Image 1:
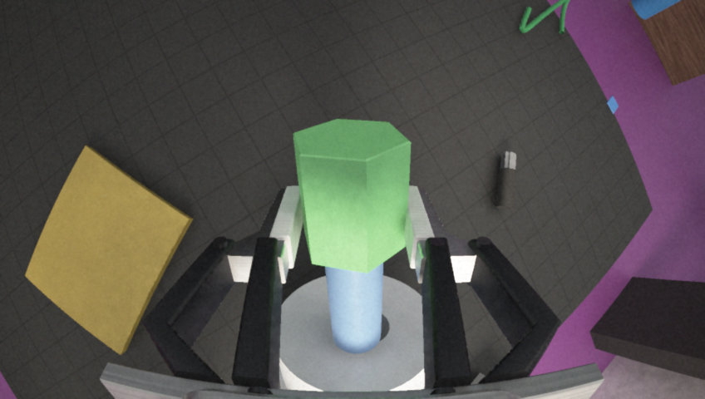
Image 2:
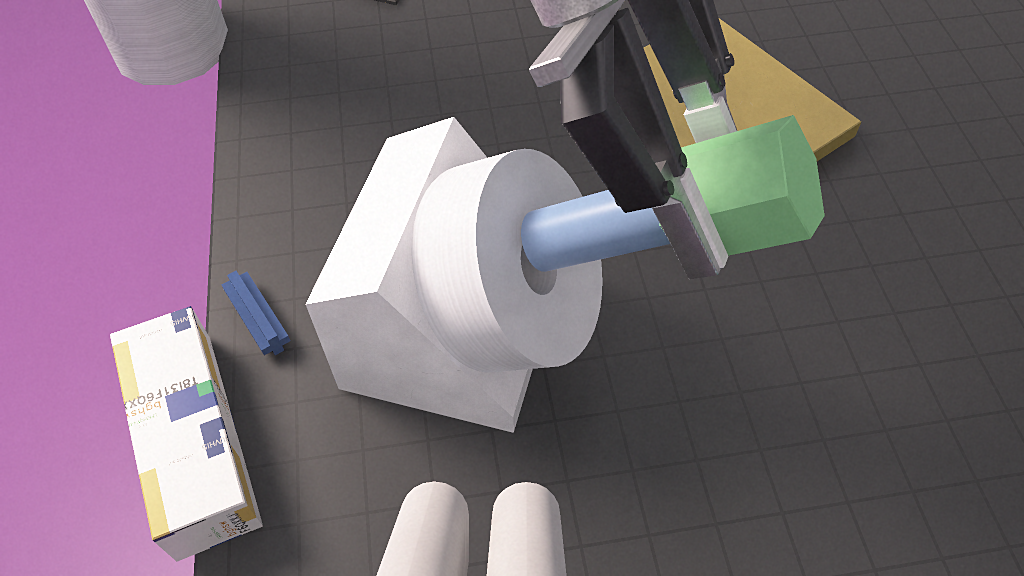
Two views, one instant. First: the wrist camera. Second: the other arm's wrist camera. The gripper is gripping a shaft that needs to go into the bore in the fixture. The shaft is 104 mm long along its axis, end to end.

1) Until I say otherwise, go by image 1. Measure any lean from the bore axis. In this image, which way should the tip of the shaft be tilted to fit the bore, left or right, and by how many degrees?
Left, 2 degrees
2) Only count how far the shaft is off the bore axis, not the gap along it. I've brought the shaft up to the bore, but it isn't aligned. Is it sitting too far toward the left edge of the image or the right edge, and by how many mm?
The left edge, 5 mm
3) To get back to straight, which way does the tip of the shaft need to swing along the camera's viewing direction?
Toward the camera
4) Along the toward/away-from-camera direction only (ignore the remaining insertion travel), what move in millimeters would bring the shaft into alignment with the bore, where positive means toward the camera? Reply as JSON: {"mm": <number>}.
{"mm": -7}
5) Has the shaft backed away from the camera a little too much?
No
